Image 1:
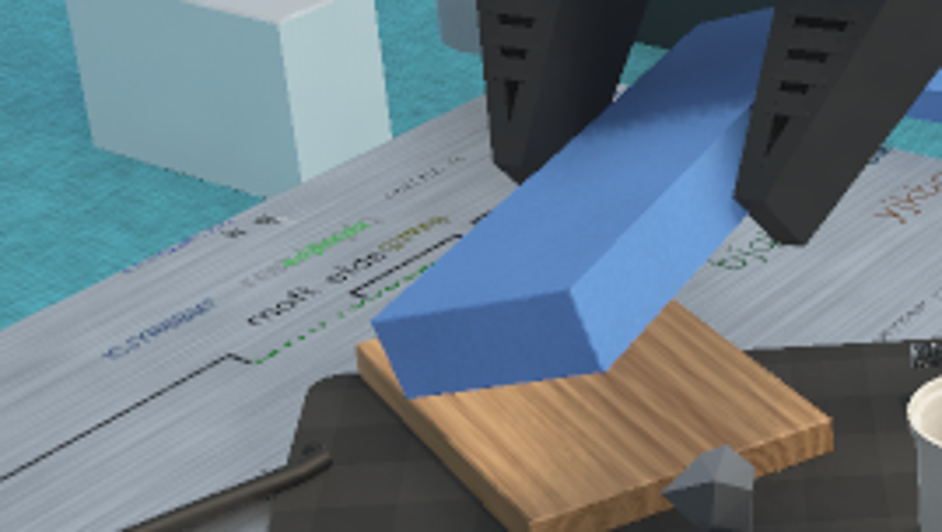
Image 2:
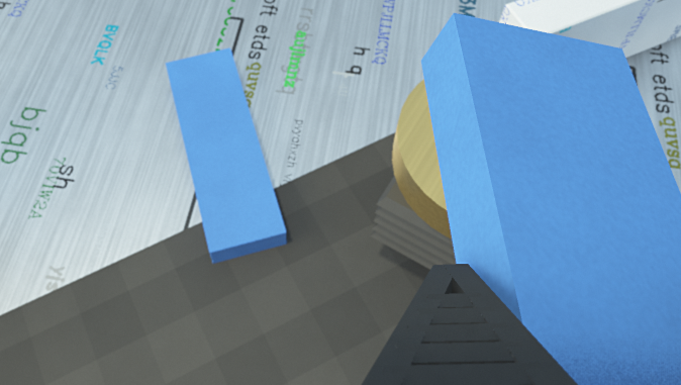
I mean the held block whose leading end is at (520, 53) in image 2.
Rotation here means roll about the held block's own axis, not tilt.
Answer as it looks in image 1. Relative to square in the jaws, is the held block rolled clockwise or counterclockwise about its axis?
Counterclockwise
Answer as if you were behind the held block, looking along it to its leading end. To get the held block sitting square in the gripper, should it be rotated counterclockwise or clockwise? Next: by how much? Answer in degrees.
Counterclockwise, 18°
